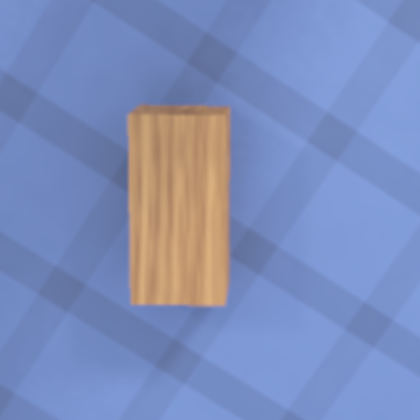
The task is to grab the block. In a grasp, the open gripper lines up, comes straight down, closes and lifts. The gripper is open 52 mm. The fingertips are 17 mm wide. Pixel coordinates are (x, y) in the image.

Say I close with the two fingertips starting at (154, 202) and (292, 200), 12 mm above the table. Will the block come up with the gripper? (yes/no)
no
